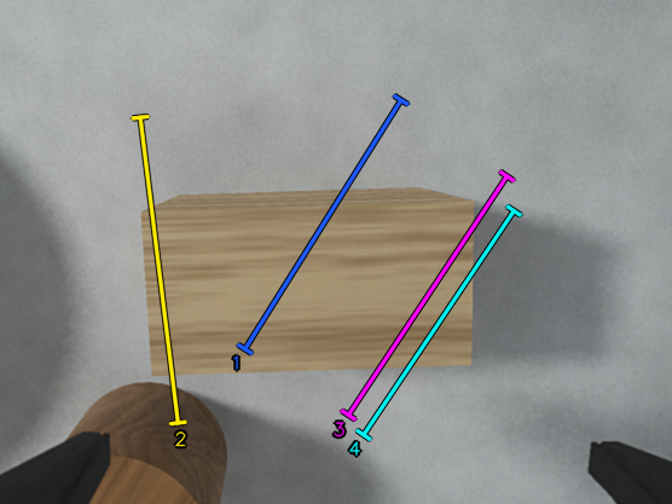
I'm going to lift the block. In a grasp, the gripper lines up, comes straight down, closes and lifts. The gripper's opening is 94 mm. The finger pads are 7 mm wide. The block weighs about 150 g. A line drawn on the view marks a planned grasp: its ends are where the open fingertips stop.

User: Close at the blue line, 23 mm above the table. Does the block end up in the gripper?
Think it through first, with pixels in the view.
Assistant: Open fingertips: [245, 349] and [401, 100]
Way in: clear.
The fingers overlap it by 45 mm from their tips.
Width at the pads: 48 mm
Once gripped, the pads press on it about 10° from head-on.
Weight: about 150 g
Center of mass: [304, 268], 1 mm horizontally from the middle of where it's gripped
The pads can hold that.
Answer: Yes
